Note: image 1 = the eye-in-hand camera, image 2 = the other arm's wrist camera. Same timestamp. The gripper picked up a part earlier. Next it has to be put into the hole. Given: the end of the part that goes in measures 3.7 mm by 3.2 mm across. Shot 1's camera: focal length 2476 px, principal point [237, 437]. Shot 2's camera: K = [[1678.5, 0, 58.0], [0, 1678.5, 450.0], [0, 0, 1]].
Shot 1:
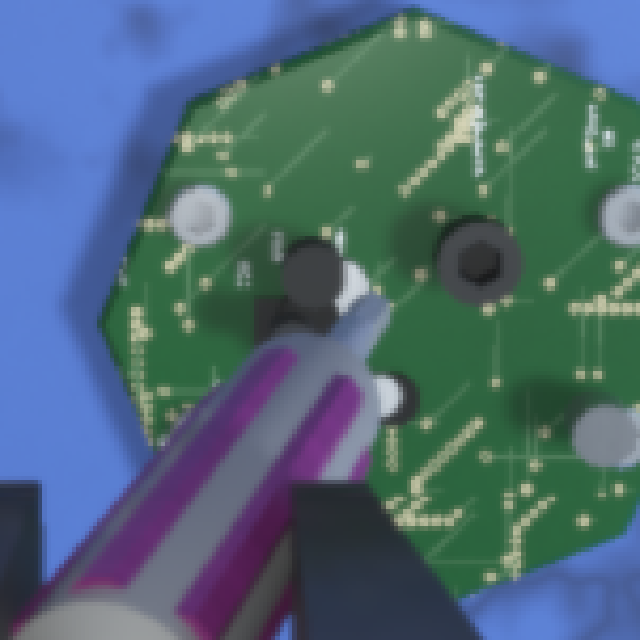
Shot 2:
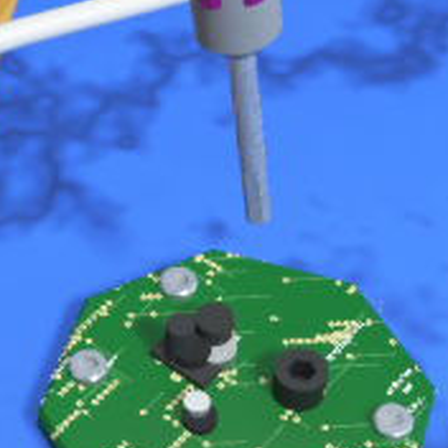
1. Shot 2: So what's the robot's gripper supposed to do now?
Swing the part's rear end 11° right and 4° towards the camera, pivoting on its tip. Shift the part 10.0 mm right and 6.4 mm towards the camera. Then push it straight in.
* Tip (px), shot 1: [371, 309]
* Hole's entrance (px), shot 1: [480, 264]
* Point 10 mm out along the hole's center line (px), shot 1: [490, 284]
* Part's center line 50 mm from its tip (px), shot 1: [261, 470]
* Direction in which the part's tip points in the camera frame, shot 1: [0.20, -0.27, 0.94]
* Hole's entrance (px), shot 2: [301, 369]
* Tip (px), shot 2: [258, 218]
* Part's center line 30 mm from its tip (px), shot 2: [240, 47]
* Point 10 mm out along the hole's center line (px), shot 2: [309, 328]
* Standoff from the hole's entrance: 25.1 mm
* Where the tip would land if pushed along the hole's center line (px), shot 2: [242, 327]
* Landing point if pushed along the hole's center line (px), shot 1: [358, 258]

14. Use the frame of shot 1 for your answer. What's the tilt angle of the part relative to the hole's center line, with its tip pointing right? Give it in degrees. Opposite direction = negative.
12

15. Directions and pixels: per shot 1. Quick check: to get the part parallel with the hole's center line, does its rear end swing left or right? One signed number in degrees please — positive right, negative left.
12
